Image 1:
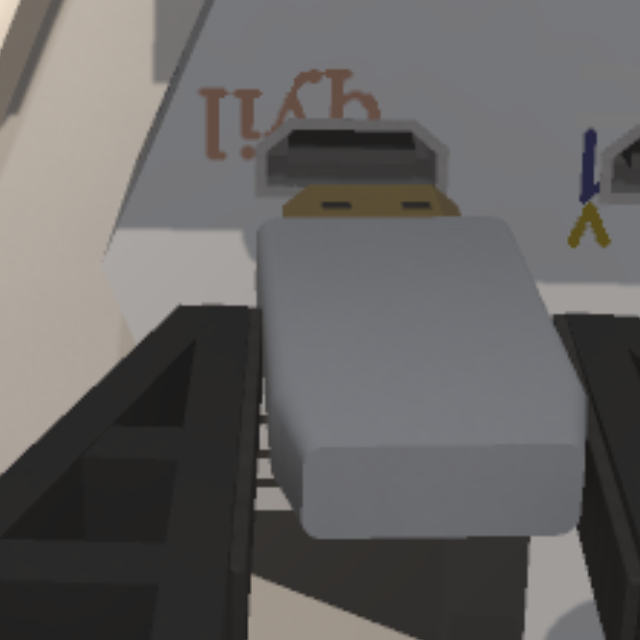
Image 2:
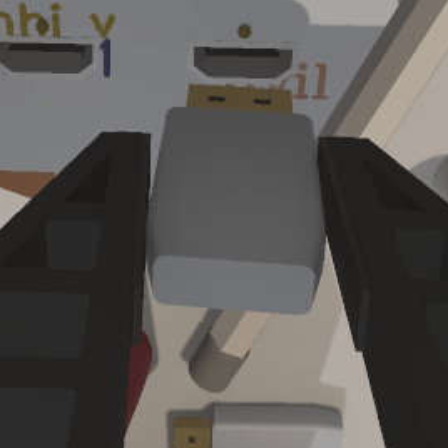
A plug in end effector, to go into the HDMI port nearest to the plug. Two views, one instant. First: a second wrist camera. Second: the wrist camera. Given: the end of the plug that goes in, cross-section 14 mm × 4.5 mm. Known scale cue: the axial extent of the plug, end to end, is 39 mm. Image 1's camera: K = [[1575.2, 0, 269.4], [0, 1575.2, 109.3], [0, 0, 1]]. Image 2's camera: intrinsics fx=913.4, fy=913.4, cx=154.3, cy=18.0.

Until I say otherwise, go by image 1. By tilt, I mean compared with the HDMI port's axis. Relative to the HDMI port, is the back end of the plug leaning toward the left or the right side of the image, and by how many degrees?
Toward the right side, 3 degrees

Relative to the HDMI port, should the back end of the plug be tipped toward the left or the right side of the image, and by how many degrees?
Toward the left side, 3 degrees

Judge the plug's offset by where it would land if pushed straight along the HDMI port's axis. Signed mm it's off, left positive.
-1.0 mm

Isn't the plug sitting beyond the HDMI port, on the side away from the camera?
Yes

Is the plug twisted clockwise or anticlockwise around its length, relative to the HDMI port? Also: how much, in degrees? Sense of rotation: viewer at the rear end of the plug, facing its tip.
0 deg

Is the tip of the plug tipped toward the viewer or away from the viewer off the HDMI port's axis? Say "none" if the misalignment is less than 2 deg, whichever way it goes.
toward

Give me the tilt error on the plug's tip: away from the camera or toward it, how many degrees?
Toward the camera, 5°
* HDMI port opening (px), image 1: (351, 159)
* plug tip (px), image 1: (369, 209)
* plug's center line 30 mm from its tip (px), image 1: (420, 405)
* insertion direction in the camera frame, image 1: [0.02, -0.27, 0.96]
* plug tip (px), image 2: (239, 100)
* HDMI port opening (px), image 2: (242, 63)
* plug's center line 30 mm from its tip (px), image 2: (234, 229)
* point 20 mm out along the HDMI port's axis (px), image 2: (250, 140)
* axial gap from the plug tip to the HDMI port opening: 11.4 mm
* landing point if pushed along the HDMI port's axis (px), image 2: (235, 59)
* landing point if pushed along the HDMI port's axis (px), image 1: (363, 166)

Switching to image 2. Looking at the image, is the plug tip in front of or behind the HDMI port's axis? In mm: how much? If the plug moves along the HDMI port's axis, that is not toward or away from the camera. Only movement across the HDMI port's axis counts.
in front, 0.8 mm

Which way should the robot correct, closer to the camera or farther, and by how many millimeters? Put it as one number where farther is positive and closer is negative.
+0.8 mm
